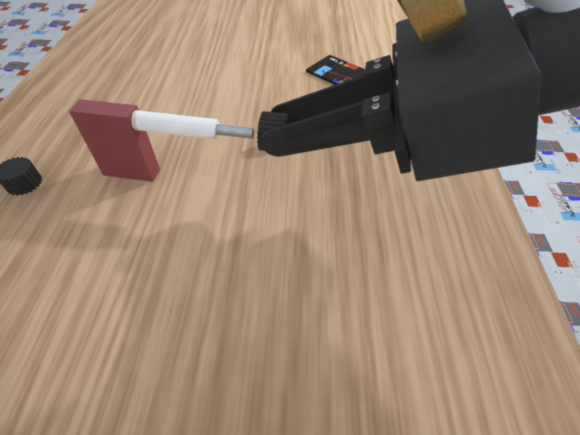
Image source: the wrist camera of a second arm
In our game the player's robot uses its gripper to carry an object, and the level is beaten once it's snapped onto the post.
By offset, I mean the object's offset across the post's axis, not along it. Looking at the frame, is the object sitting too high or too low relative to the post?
Too high
